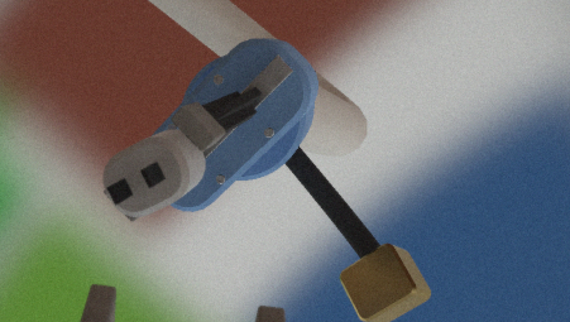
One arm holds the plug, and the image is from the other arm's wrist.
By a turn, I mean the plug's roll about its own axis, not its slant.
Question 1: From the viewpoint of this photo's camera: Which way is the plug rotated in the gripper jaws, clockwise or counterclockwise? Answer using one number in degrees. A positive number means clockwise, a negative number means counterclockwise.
+18.1
